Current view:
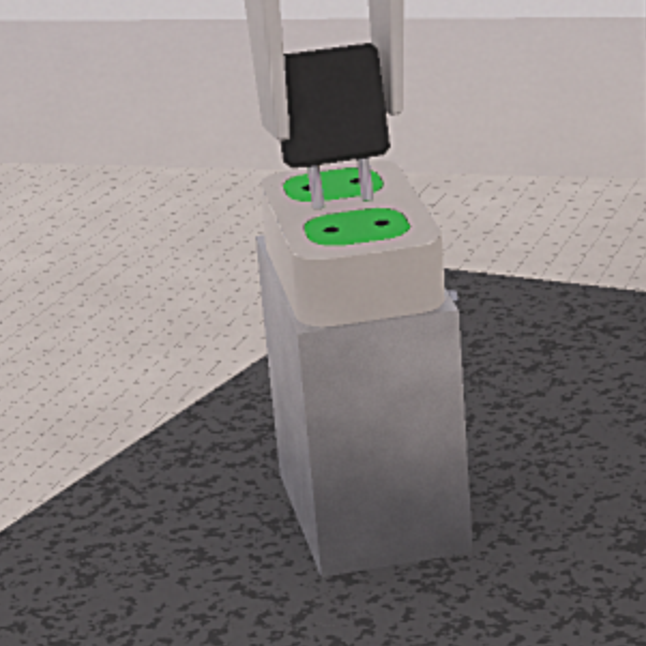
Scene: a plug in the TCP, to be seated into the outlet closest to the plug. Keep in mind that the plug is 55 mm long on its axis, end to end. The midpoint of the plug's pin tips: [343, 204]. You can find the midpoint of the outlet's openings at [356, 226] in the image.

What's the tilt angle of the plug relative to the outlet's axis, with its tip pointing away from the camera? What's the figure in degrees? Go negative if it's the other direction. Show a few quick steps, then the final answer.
If it were straight, the plug would be seen about 68° from end-on
It's seen about 86° from end-on
Its tail end leans 86 - 68 = 18° away from the camera, so its tip points toward the camera
Answer: -18
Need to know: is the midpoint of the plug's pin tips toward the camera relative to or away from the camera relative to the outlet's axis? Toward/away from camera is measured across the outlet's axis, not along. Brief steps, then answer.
Tip at [343, 204], outlet at [356, 226]
Gap along the axis ≈ 13.0 mm
Pushed straight in, it lands at [345, 238]
Its miss has a component of 11.1 px toward the camera
Scale that way ≈ 1.09 px/mm
Offset = 11.1 / 1.09 = 10.2 mm
Answer: Toward
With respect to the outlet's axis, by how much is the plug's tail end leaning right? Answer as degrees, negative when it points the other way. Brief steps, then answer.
Tip at [343, 204]
50 mm back along its center line: [324, 63]
If it were straight, that would be at [334, 69]
The difference has a component of 9.5 px left
At about 2.87 px/mm, that's 9.5 / 2.87 = 3.3 mm
Its tail end leans asin(3.3 / 50) = 4° that way, so its tip points right
Answer: -4
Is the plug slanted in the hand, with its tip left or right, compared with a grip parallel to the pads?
Left
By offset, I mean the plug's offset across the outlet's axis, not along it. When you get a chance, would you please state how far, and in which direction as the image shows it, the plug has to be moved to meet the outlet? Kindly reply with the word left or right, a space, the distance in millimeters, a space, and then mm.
right 4.2 mm
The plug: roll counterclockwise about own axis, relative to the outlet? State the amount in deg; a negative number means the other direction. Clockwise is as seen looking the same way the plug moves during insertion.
+11
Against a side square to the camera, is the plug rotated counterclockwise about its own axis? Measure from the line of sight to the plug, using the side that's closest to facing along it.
Yes
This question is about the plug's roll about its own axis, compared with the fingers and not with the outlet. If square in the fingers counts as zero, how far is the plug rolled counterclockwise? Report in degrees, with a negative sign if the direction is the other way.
0
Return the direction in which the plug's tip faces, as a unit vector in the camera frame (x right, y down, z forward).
[0.13, 0.97, 0.20]
